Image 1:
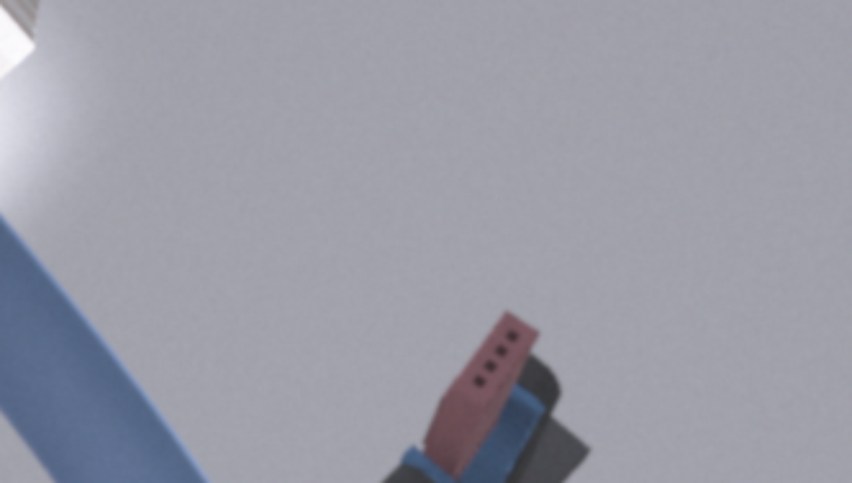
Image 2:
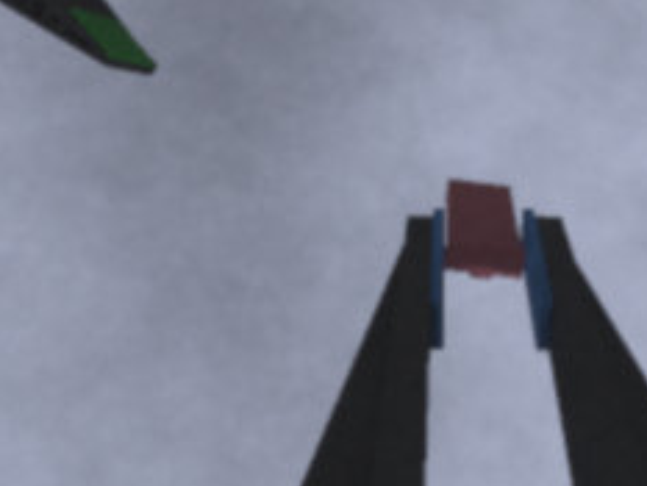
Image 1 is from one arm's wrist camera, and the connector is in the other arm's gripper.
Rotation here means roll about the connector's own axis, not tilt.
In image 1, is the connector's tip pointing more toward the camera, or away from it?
Toward
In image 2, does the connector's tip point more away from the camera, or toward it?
Away
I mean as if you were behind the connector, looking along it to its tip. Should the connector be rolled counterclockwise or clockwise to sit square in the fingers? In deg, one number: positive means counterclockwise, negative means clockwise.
8
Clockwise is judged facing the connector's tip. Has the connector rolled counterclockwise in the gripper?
Yes
